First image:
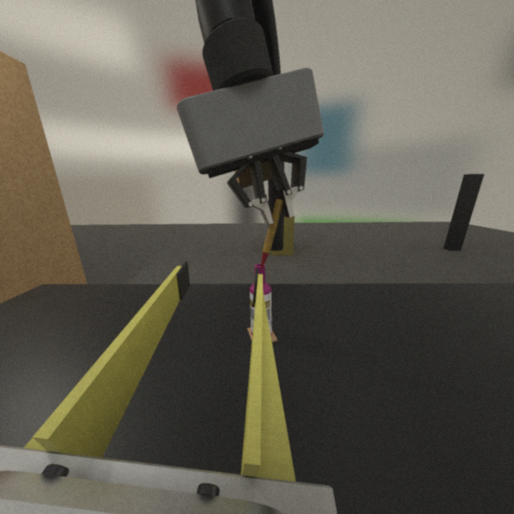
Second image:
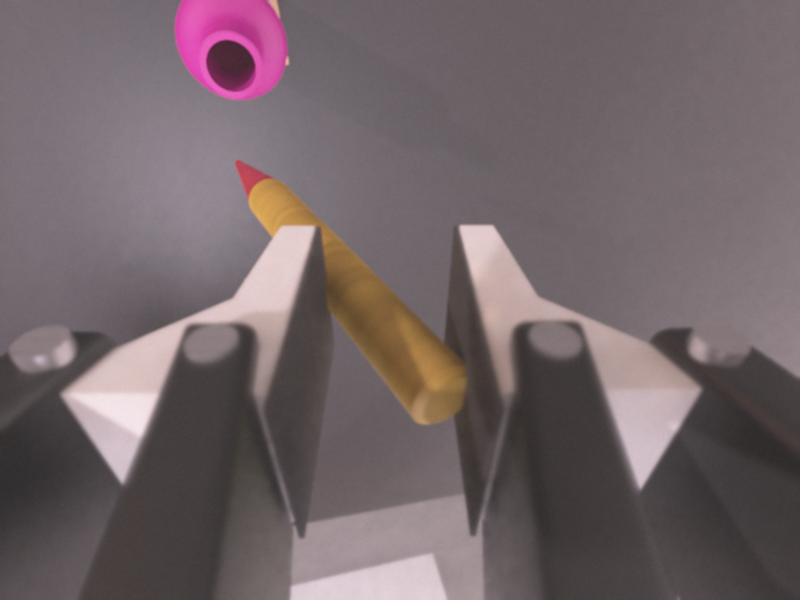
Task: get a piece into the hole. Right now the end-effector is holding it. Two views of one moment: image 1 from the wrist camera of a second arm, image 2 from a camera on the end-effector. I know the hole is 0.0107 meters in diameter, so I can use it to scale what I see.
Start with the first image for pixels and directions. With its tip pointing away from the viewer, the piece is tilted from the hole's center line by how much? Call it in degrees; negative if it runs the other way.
-3
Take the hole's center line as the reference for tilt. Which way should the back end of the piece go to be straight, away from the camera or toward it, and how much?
Toward the camera, 3 degrees.
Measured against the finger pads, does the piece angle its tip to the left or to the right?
Left
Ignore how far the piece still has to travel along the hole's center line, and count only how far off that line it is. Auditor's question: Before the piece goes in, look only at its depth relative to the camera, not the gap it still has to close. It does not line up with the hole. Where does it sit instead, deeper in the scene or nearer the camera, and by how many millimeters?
Nearer the camera, 22.2 mm
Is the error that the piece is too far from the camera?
No
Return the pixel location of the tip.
x=261, y=270
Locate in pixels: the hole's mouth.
x=259, y=265
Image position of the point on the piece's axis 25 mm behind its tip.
x=266, y=251
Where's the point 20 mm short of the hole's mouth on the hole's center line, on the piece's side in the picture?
x=259, y=251
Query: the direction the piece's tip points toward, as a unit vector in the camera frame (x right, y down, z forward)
[-0.25, 0.95, 0.19]
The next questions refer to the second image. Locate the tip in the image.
x=238, y=163
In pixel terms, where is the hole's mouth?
x=231, y=66
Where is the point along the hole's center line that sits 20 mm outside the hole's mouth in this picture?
x=229, y=86
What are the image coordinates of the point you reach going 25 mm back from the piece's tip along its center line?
x=271, y=200
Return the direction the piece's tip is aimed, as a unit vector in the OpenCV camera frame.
[-0.53, -0.53, 0.66]
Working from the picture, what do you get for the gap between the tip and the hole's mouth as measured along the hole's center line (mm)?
0.4
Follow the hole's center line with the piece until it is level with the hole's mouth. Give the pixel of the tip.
x=238, y=162
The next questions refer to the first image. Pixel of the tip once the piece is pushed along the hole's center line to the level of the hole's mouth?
x=261, y=270
